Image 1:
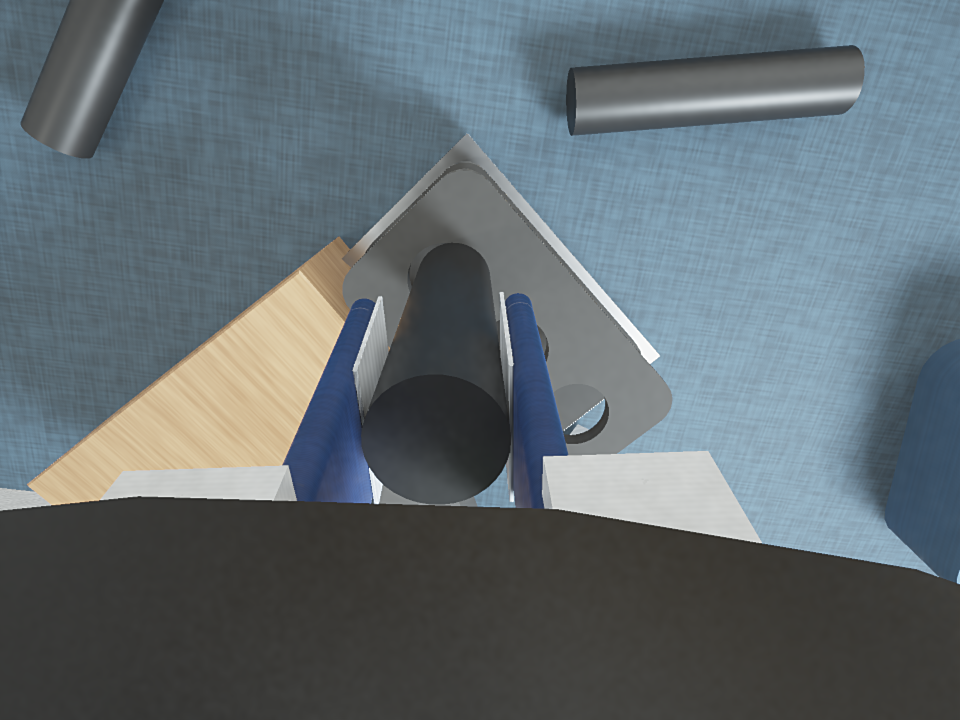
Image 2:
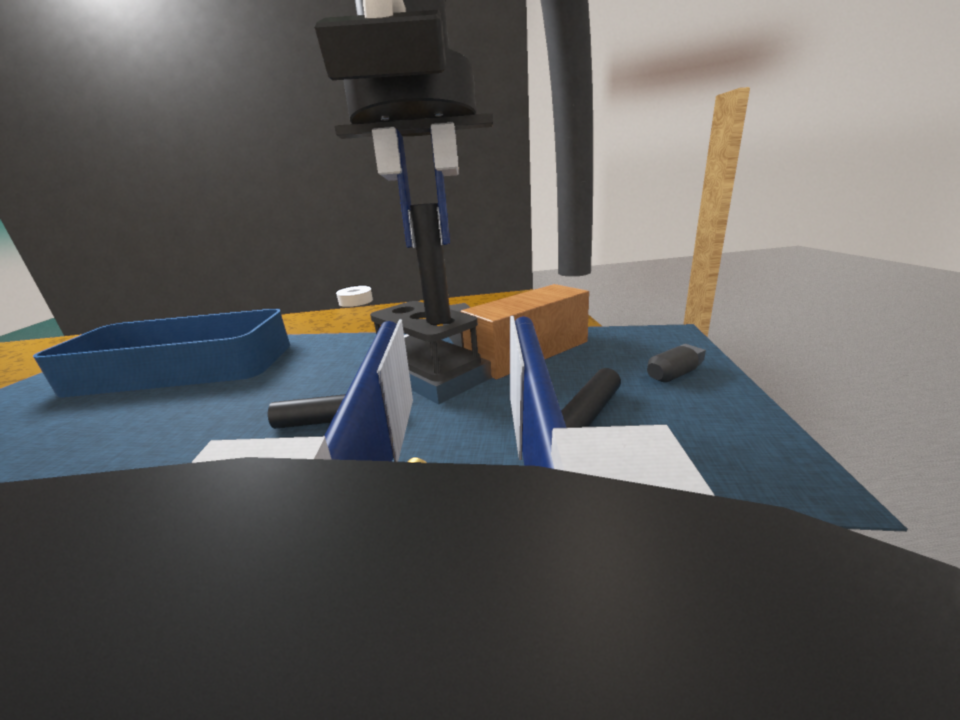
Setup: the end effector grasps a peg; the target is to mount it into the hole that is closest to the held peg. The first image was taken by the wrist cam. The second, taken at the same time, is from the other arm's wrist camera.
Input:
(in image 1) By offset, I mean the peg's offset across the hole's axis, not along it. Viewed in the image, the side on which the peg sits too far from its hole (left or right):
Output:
Right
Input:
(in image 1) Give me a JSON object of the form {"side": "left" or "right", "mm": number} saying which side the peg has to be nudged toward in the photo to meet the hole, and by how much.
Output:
{"side": "left", "mm": 2.5}
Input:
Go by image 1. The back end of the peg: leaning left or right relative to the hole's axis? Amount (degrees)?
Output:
0°
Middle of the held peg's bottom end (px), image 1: [453, 279]
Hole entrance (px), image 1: [444, 280]
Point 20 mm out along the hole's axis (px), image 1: [441, 301]
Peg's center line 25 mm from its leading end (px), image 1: [450, 306]
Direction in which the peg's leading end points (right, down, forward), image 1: [-0.02, -0.38, 0.92]
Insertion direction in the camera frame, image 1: [-0.02, -0.38, 0.92]
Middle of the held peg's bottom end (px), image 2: [438, 319]
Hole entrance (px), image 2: [442, 321]
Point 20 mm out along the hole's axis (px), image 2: [439, 296]
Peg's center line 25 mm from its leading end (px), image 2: [434, 288]
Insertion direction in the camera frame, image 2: [0.07, 0.91, 0.41]
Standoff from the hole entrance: 1.8 mm
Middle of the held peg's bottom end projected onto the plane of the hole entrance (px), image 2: [438, 322]
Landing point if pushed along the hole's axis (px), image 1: [454, 277]
